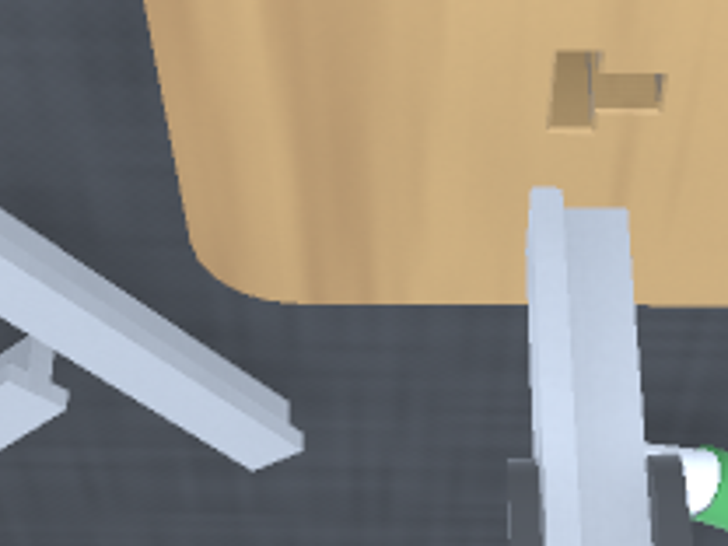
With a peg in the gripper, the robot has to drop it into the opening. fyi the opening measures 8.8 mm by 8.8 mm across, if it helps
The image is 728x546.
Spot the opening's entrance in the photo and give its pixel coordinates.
[607, 93]
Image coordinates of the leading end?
[576, 220]
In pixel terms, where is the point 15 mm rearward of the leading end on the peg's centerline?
[586, 378]
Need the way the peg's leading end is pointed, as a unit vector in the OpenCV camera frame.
[-0.03, -0.88, 0.47]
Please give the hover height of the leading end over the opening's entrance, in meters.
0.0110
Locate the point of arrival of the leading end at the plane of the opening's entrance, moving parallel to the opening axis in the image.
[570, 114]
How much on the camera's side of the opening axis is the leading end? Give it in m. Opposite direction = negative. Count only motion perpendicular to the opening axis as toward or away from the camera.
-0.0020
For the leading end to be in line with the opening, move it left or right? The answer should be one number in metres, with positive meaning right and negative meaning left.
0.0031
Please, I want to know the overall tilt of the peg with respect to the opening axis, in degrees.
0.0
